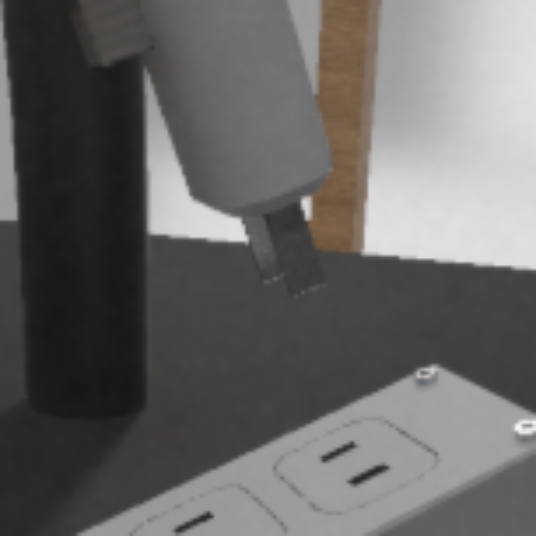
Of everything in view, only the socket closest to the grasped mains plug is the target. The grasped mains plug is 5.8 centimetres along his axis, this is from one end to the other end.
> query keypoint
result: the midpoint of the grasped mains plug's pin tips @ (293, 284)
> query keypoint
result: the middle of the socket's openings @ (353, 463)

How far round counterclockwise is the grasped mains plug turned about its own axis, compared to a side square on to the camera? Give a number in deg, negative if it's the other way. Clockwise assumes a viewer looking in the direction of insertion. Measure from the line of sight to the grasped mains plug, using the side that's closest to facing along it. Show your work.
Across its tip, its midline runs from (277, 291) to (309, 276)
Square to the camera, that would run from (275, 289) to (310, 278)
So it's rolled about 19° counterclockwise
Answer: +19

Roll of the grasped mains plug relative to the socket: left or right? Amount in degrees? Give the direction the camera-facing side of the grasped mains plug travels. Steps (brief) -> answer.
Across its tip, its midline runs from (277, 291) to (309, 276)
Matched to the socket, that would run from (277, 291) to (309, 276)
So it's rolled about 0°
Answer: 0°
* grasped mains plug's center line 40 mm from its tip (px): (220, 51)
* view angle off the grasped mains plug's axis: 72°
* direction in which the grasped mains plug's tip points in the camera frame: [0.29, 0.86, 0.42]
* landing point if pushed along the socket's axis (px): (349, 464)
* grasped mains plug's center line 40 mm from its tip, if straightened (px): (220, 51)
